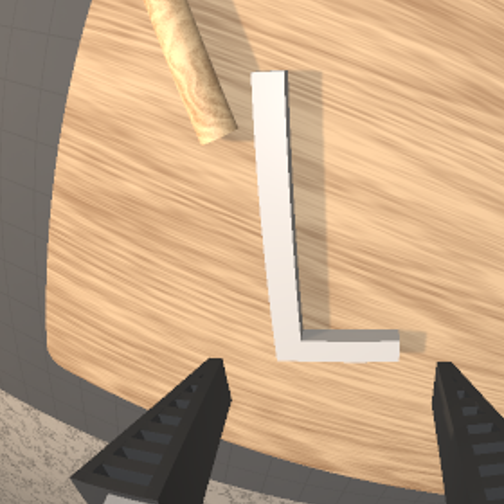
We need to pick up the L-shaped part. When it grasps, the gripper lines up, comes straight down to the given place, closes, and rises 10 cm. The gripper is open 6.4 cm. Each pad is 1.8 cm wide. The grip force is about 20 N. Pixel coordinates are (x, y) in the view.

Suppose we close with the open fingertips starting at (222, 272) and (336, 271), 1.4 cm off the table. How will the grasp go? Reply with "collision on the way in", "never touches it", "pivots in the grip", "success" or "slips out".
never touches it
